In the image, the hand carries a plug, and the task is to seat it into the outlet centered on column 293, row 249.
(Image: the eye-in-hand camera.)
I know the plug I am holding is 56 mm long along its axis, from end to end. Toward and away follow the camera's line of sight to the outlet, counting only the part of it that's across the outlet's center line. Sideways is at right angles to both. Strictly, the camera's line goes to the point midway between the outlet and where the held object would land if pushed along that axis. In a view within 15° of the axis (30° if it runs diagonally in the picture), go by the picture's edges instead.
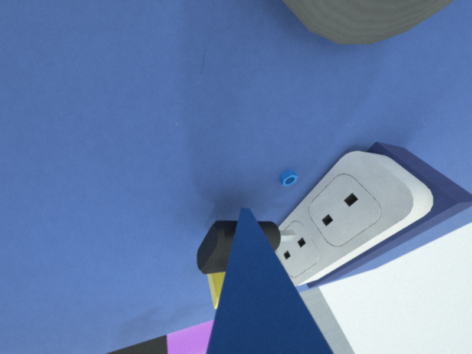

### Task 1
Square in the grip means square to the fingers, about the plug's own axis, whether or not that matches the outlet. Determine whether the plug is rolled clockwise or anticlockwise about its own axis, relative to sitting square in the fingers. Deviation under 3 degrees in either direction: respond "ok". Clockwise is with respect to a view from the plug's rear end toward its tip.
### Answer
clockwise

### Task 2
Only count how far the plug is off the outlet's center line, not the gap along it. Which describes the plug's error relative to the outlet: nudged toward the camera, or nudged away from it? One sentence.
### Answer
It's nudged toward the camera.

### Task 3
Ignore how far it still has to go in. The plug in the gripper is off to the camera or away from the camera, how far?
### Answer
To the camera, 19.1 mm.

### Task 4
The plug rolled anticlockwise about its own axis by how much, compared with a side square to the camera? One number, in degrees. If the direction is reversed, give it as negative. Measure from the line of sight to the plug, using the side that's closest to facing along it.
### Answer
28

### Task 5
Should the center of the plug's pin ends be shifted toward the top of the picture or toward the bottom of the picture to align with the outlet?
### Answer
down

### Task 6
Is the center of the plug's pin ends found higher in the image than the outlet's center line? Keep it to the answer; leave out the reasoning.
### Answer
yes

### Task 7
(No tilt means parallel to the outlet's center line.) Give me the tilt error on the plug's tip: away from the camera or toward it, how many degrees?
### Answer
Away from the camera, 3°

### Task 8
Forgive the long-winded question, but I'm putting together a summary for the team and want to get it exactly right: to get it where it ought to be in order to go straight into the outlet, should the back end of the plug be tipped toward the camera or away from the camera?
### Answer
Away

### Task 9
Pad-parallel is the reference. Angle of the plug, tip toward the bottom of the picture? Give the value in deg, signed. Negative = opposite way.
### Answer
7
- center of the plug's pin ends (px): [283, 244]
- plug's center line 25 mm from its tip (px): [253, 245]
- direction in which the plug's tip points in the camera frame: [0.87, 0.13, 0.47]
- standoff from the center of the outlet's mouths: 25.6 mm
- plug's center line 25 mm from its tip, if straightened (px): [252, 249]
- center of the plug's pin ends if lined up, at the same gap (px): [268, 253]
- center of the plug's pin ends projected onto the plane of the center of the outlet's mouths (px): [309, 239]
